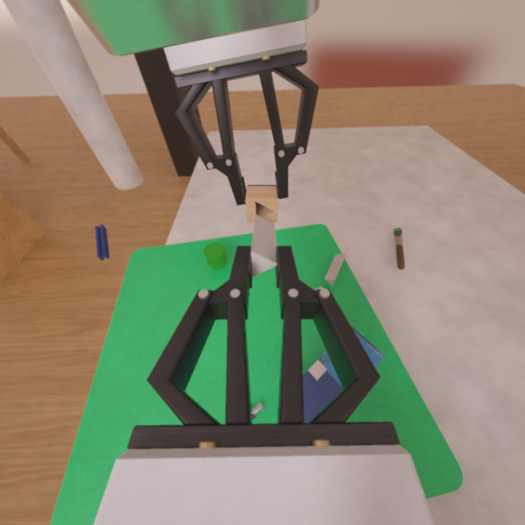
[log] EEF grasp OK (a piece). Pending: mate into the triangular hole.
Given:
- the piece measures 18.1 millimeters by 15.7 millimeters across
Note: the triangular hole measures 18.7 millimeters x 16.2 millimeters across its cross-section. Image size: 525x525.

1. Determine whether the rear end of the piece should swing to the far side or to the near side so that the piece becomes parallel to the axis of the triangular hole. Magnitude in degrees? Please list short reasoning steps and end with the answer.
Tip at (262, 224)
50 mm back along its center line: (261, 254)
If it were straight, that would be at (262, 269)
The difference has a component of 13.1 px to the near side
At about 1.05 px/mm, that's 13.1 / 1.05 = 12.5 mm
Its rear end leans asin(12.5 / 50) = 14° that way, so its tip points to the far side
Answer: far side, 14°

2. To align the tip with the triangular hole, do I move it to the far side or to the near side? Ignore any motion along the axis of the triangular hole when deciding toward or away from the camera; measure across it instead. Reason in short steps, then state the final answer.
Tip at (262, 224), triangular hole at (261, 211)
Gap along the axis ≈ 11.8 mm
Pushed straight in, it lands at (262, 216)
Its miss has a component of 5.1 px to the far side
Scale that way ≈ 0.98 px/mm
Offset = 5.1 / 0.98 = 5.2 mm
Answer: near side

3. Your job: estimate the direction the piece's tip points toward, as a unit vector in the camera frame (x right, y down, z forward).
[-0.01, -0.53, 0.85]

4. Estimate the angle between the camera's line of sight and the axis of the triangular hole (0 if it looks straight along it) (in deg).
33°
